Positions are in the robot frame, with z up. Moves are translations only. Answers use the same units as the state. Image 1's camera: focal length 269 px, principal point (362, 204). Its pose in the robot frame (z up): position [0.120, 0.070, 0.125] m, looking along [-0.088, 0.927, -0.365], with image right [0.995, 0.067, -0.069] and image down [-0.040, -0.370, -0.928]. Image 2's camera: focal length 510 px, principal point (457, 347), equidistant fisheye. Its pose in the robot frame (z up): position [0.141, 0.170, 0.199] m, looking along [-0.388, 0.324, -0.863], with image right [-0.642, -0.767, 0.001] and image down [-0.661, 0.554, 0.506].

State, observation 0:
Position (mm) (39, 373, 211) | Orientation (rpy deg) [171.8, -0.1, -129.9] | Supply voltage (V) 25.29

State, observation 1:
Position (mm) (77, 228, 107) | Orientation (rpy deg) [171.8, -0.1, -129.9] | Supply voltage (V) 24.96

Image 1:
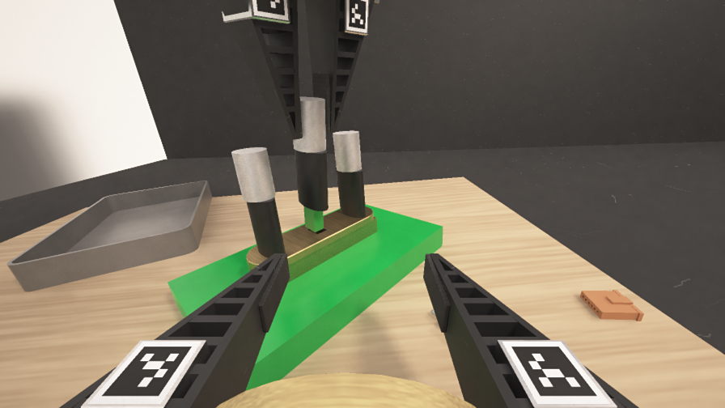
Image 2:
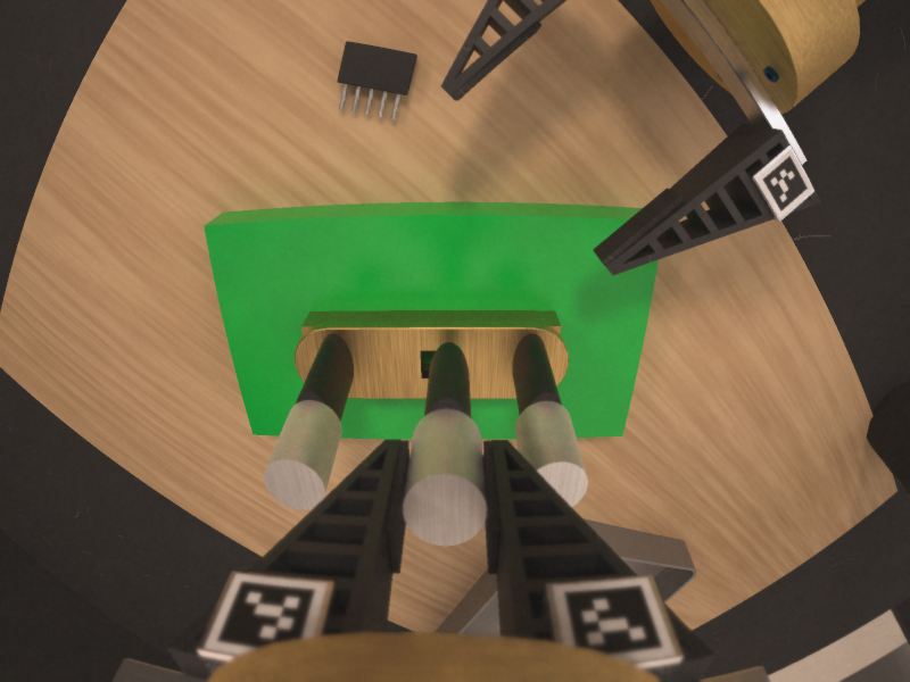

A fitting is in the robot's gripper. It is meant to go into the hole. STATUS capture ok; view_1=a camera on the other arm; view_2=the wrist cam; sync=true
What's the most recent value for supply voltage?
24.96 V

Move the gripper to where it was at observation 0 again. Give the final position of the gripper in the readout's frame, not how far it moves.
(39, 373, 211)

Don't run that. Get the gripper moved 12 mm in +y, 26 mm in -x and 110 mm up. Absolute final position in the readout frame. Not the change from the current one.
(51, 240, 217)
